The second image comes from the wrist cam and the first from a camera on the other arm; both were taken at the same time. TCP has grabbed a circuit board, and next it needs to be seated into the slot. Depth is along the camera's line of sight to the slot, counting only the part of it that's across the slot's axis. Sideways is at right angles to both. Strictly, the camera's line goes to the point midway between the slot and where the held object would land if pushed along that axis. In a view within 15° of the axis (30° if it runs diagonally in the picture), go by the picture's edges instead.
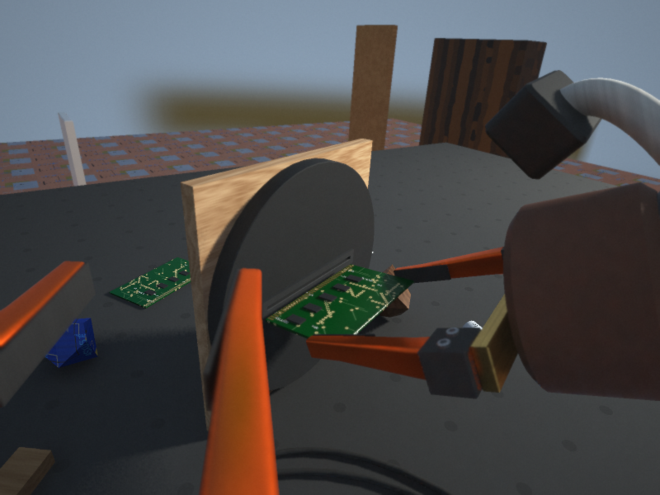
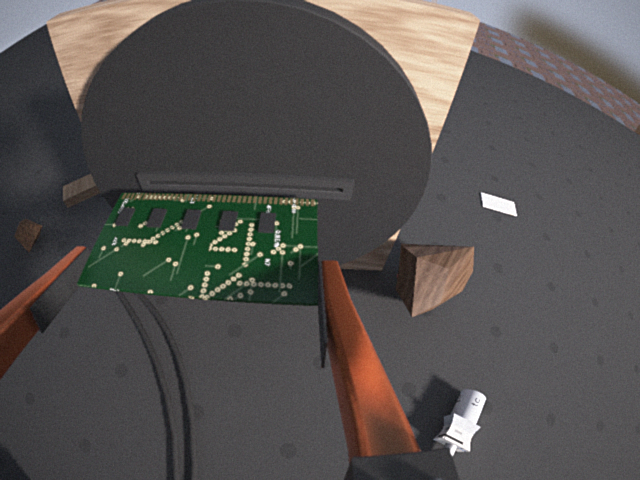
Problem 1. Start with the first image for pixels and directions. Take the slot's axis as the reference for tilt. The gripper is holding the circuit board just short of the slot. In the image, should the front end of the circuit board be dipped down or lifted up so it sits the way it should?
up
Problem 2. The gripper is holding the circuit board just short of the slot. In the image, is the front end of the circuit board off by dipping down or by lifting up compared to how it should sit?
down
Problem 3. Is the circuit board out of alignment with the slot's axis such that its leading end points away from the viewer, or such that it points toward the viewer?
Away
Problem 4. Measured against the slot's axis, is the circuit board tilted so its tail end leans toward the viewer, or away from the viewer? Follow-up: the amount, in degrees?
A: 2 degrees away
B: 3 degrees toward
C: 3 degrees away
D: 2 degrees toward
B
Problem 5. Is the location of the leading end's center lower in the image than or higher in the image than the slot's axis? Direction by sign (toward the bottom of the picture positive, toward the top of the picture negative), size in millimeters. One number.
5.3
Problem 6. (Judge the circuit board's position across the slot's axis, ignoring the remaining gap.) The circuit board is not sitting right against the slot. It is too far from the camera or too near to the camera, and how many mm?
Too near to the camera, by 8.3 mm.
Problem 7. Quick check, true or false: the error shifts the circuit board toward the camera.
True
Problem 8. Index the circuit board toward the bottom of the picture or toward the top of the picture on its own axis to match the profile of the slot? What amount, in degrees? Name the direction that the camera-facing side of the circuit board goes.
0 degrees
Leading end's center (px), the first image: (312, 289)
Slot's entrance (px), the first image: (313, 280)
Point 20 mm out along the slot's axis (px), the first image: (340, 291)
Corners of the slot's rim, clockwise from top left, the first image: (269, 306), (349, 257), (348, 259), (269, 309)
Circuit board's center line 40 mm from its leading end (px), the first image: (371, 308)
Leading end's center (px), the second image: (213, 196)
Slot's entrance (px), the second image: (240, 185)
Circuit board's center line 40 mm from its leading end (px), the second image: (188, 280)
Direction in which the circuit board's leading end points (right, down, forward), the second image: [-0.01, -0.75, 0.66]
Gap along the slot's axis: 7.0 mm
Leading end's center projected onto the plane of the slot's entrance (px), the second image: (216, 183)
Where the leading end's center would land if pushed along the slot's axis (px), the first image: (303, 285)
